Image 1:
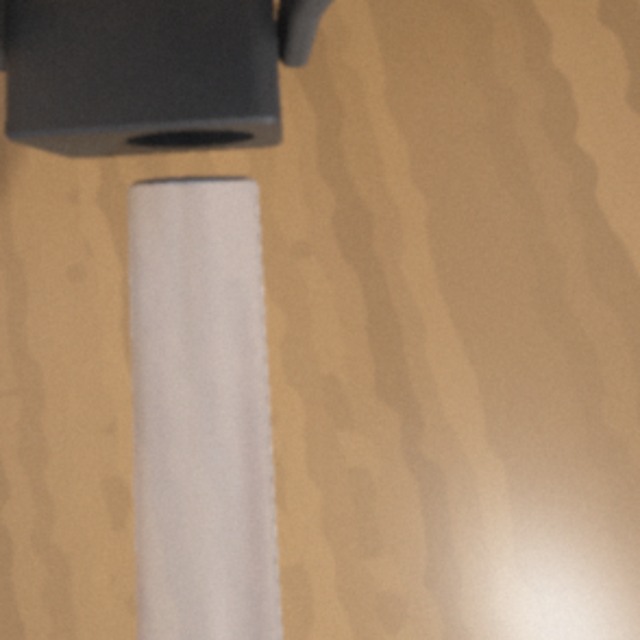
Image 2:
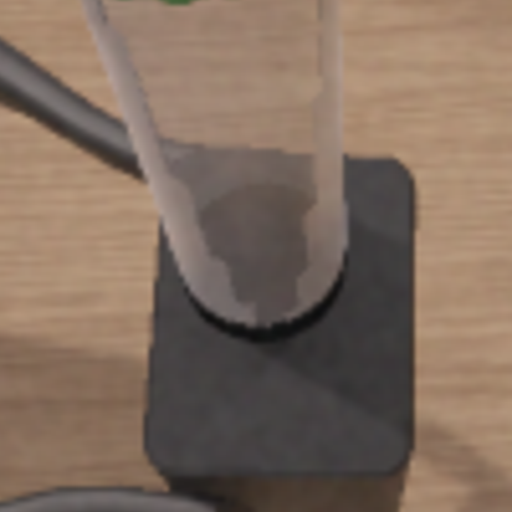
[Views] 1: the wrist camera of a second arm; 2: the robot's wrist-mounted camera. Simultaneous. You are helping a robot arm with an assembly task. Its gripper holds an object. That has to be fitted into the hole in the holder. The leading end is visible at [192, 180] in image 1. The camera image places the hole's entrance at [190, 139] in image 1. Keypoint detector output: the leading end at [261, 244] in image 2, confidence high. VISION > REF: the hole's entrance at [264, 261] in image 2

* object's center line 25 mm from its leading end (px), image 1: [198, 324]
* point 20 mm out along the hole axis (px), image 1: [194, 250]
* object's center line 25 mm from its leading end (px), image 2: [249, 184]
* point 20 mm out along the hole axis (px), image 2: [256, 217]
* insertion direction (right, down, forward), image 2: [-0.02, 0.39, 0.92]
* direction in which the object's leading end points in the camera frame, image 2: [-0.01, 0.39, 0.92]
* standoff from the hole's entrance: 7.5 mm
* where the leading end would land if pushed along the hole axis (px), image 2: [263, 260]
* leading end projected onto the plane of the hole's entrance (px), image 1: [191, 139]
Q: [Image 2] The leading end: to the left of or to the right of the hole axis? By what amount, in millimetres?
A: 0.0 mm
